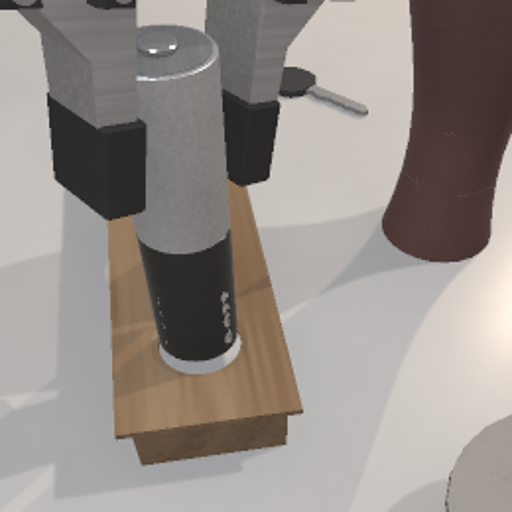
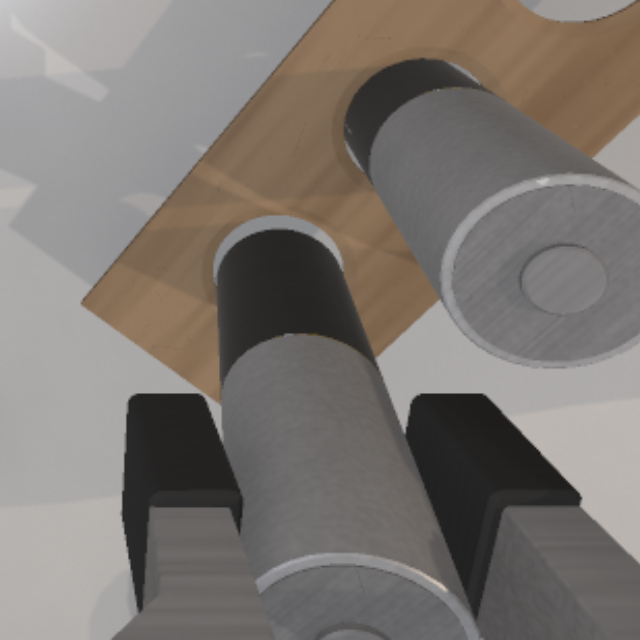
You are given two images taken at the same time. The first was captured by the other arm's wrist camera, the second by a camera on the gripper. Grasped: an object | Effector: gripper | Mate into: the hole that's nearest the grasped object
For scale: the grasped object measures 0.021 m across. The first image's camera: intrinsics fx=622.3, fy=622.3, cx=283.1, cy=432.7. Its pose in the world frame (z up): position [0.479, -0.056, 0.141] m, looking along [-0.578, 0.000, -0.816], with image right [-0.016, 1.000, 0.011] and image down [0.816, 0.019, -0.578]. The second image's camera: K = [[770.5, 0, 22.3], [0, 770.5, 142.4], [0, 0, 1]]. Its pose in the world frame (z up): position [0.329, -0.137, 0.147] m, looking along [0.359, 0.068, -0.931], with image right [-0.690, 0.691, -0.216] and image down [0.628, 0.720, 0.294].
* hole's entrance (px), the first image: (199, 341)
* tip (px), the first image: (198, 333)
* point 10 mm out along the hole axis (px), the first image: (195, 313)
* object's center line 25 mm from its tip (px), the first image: (187, 257)
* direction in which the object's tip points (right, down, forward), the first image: [-0.01, 0.58, 0.82]
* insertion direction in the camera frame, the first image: [-0.01, 0.58, 0.82]
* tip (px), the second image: (278, 283)
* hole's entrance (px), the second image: (277, 275)
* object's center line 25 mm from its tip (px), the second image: (295, 365)
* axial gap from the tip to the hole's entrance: 0.0031 m
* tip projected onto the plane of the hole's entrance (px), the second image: (276, 275)
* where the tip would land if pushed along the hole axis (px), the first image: (199, 341)
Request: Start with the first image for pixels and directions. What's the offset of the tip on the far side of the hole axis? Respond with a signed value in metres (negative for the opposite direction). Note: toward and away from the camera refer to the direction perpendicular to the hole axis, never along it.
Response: -0.0002
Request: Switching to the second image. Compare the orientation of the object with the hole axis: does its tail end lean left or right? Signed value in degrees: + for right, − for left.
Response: 0.1
